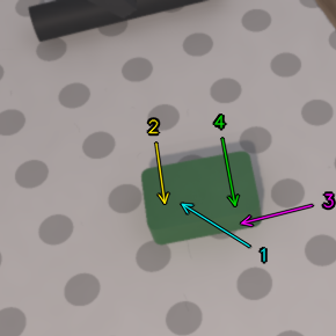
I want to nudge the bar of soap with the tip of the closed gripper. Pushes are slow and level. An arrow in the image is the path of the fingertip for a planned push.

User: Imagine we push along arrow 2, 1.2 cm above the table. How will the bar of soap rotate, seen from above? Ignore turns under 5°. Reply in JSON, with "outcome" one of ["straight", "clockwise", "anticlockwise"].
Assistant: {"outcome": "anticlockwise"}
